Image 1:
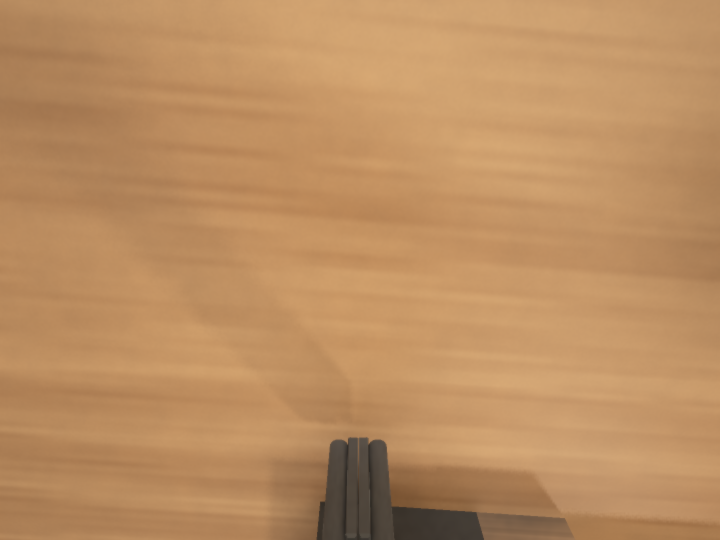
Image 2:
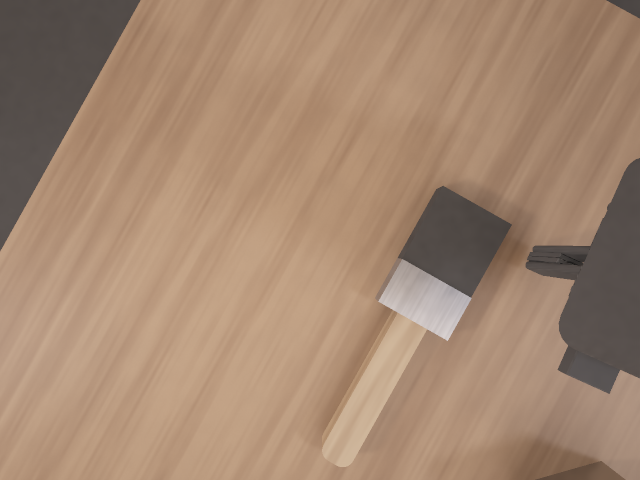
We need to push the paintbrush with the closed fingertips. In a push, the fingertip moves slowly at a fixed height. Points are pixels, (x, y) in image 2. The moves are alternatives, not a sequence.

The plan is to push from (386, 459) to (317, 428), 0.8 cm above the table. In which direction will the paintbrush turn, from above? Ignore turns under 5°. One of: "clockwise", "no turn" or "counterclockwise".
clockwise

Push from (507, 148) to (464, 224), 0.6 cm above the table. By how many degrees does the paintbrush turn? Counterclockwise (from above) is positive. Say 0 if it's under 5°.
0

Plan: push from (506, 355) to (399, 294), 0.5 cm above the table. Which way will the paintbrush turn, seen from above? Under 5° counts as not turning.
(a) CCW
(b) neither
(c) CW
a

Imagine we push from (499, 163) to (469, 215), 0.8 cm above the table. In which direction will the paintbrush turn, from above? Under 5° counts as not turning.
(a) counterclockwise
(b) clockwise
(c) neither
c

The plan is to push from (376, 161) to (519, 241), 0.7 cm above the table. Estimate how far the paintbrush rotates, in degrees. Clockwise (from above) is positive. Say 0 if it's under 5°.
34

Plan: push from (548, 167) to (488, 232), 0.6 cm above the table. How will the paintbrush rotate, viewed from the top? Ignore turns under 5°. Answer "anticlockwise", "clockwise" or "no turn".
no turn
